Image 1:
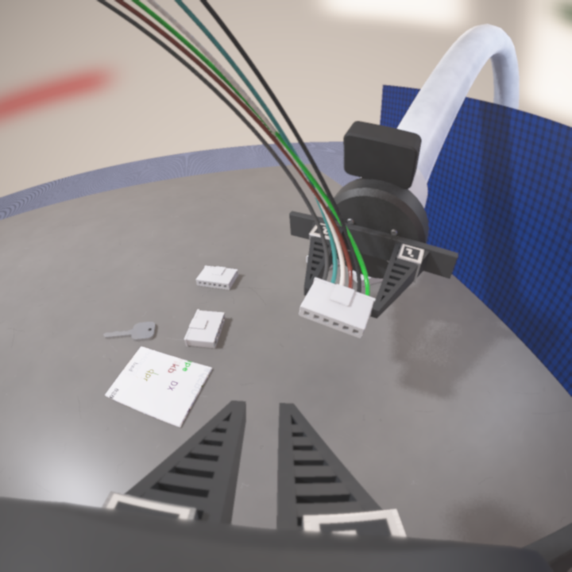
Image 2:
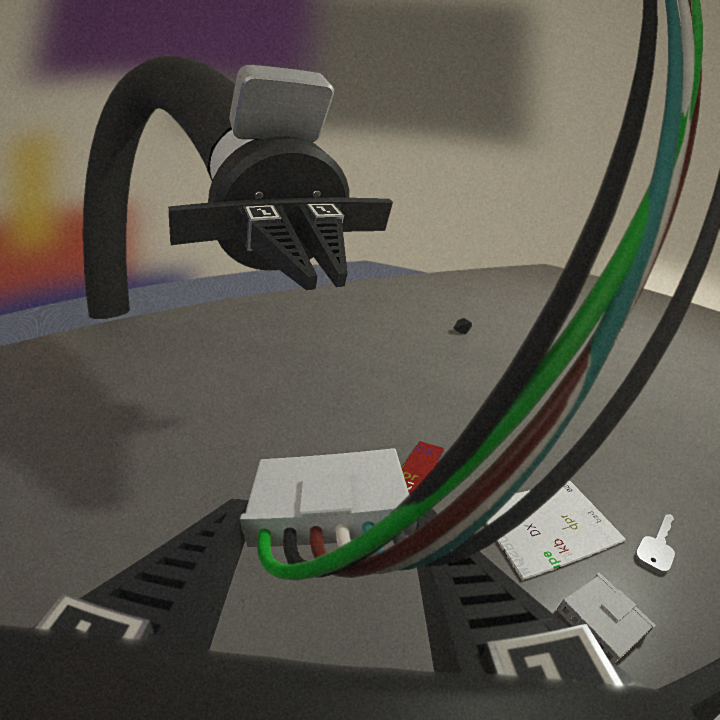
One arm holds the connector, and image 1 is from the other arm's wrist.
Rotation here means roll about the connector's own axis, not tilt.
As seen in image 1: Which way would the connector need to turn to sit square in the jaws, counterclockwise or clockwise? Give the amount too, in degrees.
Counterclockwise, 6.6°

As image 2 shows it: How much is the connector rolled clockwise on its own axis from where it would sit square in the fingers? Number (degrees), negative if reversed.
-6.6
